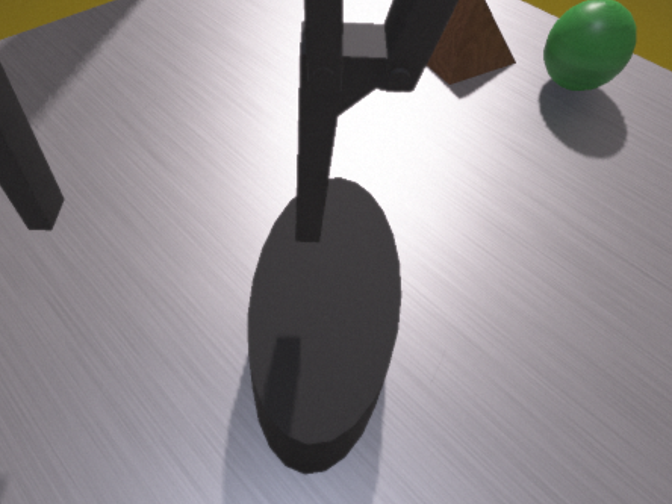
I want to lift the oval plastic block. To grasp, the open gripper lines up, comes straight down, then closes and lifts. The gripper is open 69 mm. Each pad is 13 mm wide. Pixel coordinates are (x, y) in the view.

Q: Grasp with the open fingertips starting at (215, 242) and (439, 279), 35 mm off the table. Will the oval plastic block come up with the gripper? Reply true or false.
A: false
